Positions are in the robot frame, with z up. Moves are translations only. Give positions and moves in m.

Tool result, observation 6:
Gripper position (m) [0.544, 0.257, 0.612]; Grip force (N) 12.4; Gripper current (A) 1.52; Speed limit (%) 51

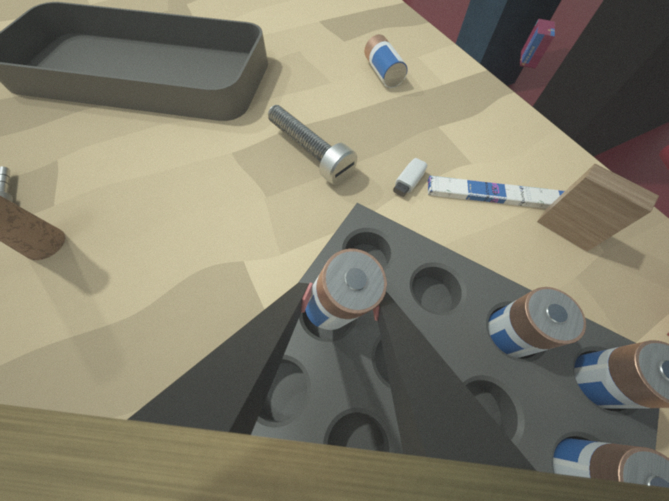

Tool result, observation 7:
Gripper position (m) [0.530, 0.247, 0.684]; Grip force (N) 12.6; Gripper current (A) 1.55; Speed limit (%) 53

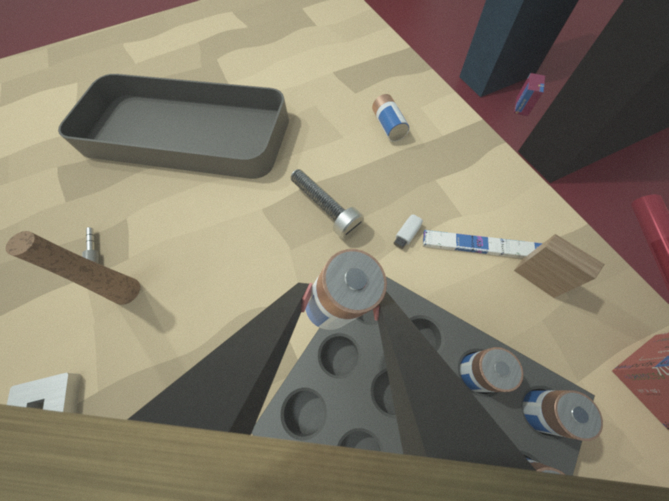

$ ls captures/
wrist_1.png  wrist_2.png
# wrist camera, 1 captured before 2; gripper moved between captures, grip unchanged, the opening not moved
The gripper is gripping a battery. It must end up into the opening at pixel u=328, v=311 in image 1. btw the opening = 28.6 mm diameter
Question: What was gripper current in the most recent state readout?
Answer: 1.55 A
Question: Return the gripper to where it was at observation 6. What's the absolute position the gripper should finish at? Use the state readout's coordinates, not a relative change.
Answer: [0.544, 0.257, 0.612]
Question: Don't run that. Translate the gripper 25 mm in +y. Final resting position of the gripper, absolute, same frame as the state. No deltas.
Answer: [0.530, 0.272, 0.684]
